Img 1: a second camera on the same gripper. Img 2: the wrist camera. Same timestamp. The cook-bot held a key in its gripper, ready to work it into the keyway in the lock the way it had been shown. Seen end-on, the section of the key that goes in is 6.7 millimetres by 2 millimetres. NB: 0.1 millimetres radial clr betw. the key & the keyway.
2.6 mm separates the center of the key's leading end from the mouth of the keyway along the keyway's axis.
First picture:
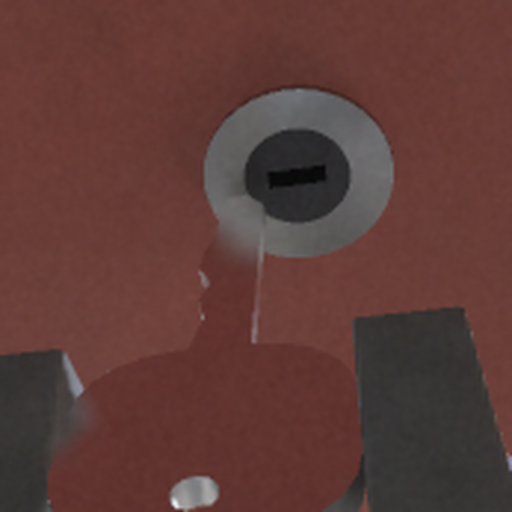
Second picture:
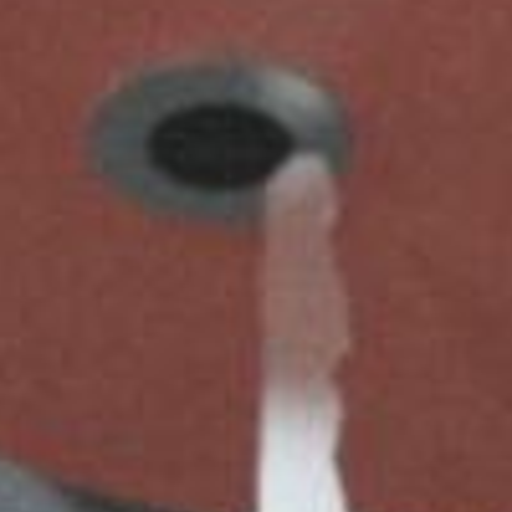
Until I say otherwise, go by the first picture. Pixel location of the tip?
[238, 204]

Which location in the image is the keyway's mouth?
[296, 176]

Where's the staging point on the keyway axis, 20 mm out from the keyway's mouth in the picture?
[294, 256]

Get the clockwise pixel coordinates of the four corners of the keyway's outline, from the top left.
[266, 172], [324, 164], [327, 181], [269, 188]

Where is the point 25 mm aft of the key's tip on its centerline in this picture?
[224, 311]

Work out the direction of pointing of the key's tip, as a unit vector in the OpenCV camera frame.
[0.21, -0.48, 0.85]

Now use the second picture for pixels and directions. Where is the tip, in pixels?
[307, 163]

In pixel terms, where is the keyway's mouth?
[220, 148]

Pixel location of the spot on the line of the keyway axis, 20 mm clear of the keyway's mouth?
[215, 352]

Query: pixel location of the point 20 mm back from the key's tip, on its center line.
[307, 372]

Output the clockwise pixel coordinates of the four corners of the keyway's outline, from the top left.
[178, 140], [262, 140], [262, 156], [179, 156]

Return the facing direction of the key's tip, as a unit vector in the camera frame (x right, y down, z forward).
[0.00, -0.91, 0.41]

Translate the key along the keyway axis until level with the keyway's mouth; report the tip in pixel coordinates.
[307, 138]

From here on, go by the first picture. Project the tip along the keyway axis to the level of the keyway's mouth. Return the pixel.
[239, 194]

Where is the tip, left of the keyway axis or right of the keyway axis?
left

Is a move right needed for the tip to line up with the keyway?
yes

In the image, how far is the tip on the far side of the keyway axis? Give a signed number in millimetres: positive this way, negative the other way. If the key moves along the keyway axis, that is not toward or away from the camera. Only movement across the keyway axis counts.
+3.0

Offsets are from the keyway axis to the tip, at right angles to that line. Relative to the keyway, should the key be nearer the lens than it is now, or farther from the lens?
Nearer

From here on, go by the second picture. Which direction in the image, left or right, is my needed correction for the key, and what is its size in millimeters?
Left, 7.2 mm

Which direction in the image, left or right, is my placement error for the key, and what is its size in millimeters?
Right, 7.2 mm

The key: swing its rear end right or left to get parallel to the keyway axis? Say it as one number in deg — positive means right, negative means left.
0
